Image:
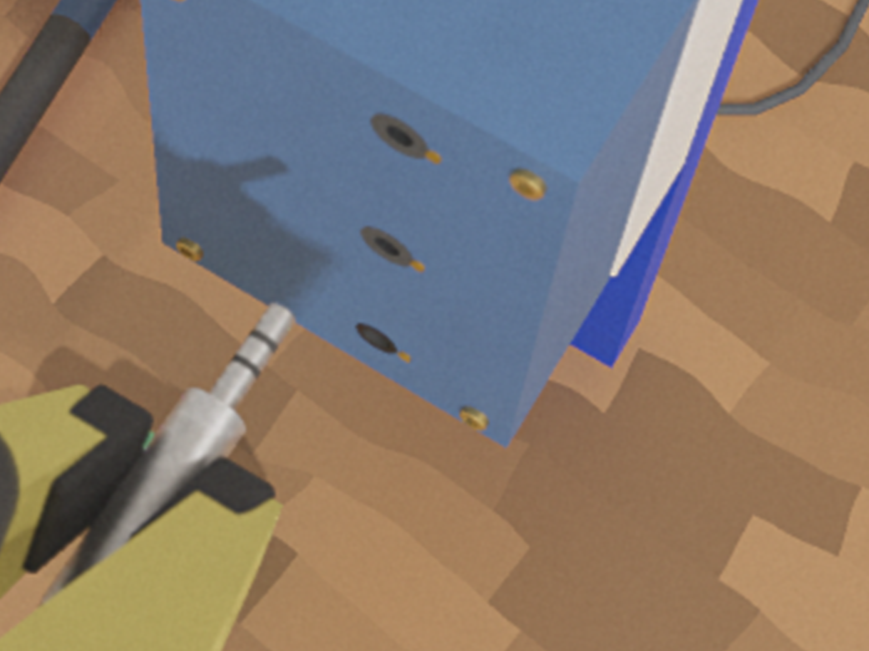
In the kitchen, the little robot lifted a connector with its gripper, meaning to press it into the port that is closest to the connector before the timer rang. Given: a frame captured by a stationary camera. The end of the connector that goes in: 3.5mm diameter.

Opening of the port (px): (399, 136)
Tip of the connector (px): (284, 309)
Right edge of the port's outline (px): (413, 145)
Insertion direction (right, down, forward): [0.53, -0.72, 0.44]
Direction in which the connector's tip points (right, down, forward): [0.53, -0.72, 0.44]
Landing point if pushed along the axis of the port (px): (402, 136)
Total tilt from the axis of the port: 0°
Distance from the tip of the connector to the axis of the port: 0.5 mm
